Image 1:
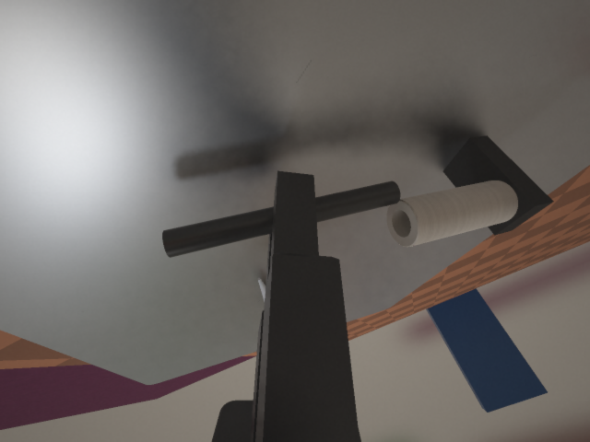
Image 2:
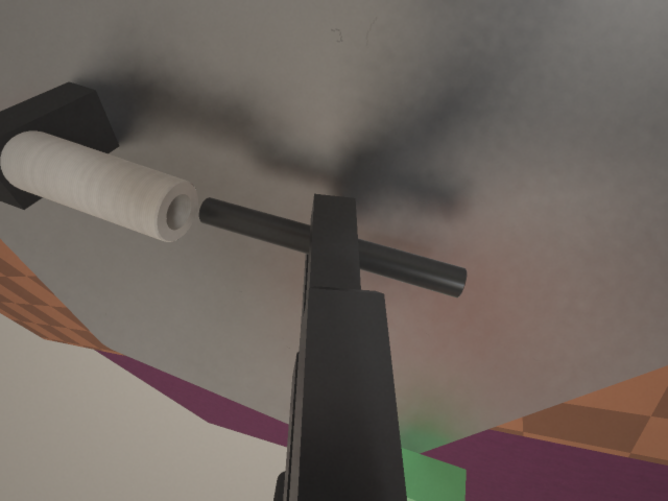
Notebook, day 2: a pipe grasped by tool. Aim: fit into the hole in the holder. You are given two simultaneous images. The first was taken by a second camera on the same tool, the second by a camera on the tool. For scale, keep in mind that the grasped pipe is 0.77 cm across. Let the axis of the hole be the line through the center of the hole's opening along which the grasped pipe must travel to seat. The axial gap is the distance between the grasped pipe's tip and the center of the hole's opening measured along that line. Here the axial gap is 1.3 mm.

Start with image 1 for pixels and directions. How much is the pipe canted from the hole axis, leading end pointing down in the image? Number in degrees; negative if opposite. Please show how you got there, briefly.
Leading end at (393, 192)
50 mm back along its center line: (242, 226)
If it were straight, that would be at (242, 221)
The difference has a component of 4.6 px down in the image
At about 3.51 px/mm, that's 4.6 / 3.51 = 1.3 mm
Its rear end leans asin(1.3 / 50) = 1° that way, so its leading end points up in the image
=> -1

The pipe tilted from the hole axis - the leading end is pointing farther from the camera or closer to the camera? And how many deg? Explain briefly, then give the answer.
If it were straight, the pipe would be seen about 54° from end-on
It's seen about 57° from end-on
Its rear end leans 57 - 54 = 3° farther from the camera, so its leading end points closer to the camera
=> Closer, 3 degrees

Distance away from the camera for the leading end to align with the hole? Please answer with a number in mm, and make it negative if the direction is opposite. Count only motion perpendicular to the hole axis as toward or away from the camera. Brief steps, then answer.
Image 1: leading end at (393, 192), hole at (401, 223)
Image 2: leading end at (207, 210), hole at (179, 212)
Let g be the gap along the axis, d the offset away from image 1's camera, and s the offset downward in image 1
s ≈ -10.6 mm
In image 1 it looks -0.2 mm out along the axis: 0.8 g + 0.59 d + 0.04 s = -0.2
In image 2 it looks -3.0 mm across the axis (down is positive): -0.91 d + 0.4 s = -3.0
Solving: g = 1.3 mm, d = -1.4 mm
=> 1.4
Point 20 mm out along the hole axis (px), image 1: (347, 235)
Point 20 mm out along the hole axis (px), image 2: (252, 237)
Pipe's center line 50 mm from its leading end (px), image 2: (379, 259)
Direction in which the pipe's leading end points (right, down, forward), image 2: [-0.95, -0.27, 0.15]
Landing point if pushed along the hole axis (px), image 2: (203, 209)
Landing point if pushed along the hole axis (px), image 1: (396, 191)
